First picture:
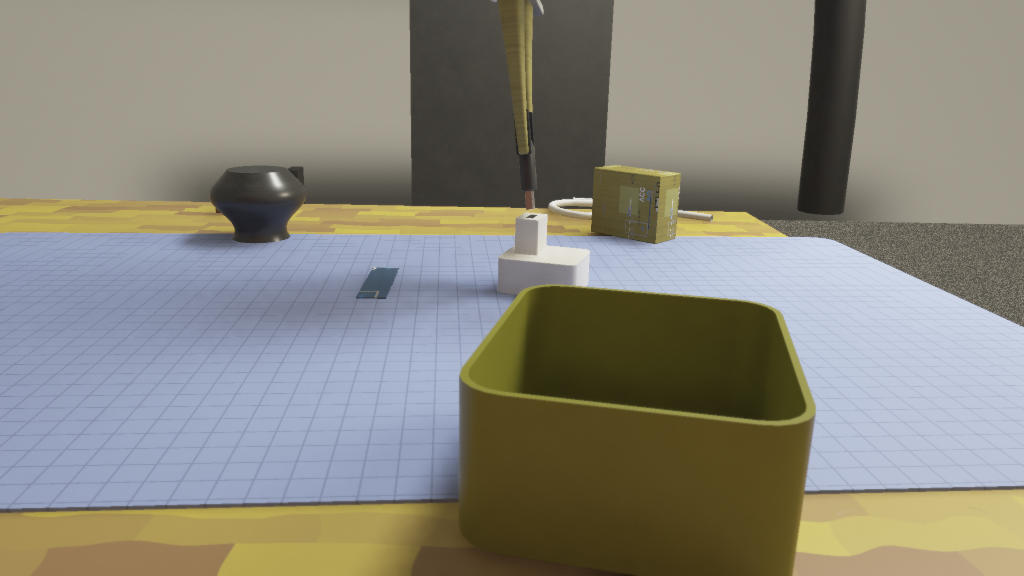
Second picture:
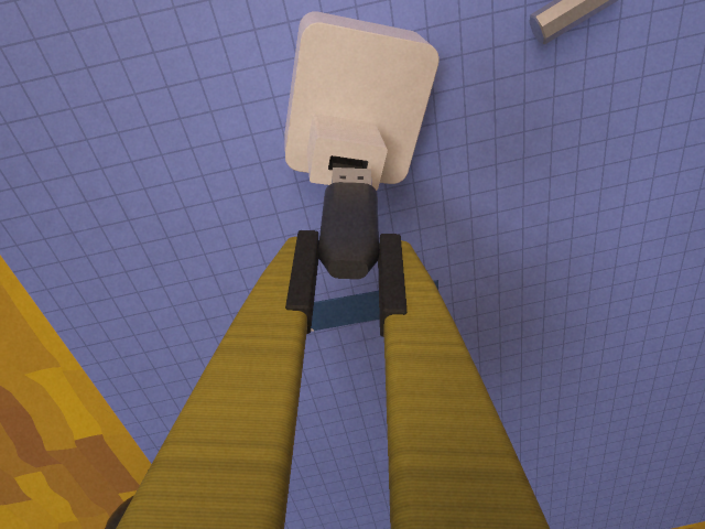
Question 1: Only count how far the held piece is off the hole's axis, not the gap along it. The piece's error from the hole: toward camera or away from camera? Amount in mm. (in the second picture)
Away from camera, 1.0 mm.
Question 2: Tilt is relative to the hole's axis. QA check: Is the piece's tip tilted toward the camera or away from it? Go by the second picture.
The tip is tilted 4° toward the camera.
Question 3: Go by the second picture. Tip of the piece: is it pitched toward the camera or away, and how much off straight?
Toward, 4°
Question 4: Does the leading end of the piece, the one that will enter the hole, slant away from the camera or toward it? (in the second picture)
toward
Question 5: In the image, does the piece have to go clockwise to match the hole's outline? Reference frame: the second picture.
Yes.
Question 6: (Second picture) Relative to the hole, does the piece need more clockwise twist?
Yes.
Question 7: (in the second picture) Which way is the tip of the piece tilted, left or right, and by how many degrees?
Right, 9 degrees
